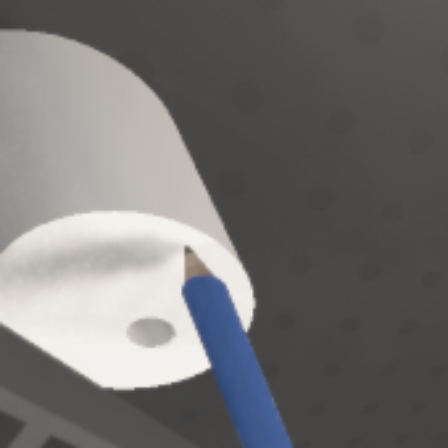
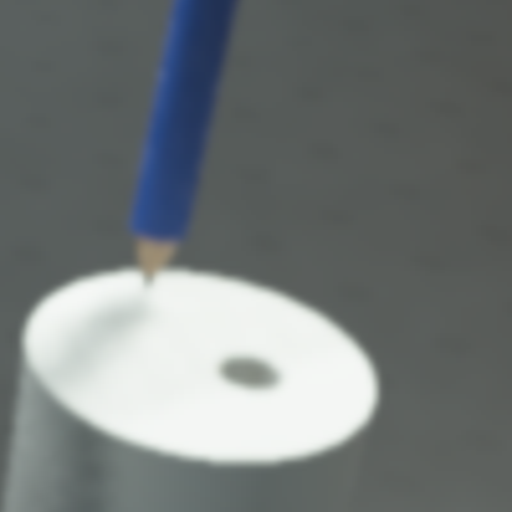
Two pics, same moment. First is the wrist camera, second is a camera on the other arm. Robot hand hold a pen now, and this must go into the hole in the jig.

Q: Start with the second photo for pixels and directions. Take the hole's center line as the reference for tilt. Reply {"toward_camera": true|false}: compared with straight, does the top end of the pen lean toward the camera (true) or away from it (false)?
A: {"toward_camera": true}
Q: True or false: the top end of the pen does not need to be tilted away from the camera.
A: False
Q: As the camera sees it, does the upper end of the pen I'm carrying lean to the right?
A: Yes
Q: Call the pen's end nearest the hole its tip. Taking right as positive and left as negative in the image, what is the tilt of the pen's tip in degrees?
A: -2°
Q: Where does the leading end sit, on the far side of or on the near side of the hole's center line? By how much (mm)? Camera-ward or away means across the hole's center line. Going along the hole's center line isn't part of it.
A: far side, 15.9 mm
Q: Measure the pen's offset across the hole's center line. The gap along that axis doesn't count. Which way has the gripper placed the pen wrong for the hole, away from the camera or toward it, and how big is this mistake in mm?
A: Away from the camera, 15.9 mm.
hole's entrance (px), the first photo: (151, 334)
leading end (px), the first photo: (187, 246)
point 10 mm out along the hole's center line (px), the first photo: (170, 377)
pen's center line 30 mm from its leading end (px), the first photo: (247, 397)
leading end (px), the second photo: (146, 286)
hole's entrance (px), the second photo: (250, 372)
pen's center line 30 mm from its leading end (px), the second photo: (189, 81)
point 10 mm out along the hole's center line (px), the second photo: (265, 301)
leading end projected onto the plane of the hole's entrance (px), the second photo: (146, 288)
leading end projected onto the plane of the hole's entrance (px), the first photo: (186, 246)
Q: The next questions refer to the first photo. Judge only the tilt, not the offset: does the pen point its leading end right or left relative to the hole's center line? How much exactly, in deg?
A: right, 2°
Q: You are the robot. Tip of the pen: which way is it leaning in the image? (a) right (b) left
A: a
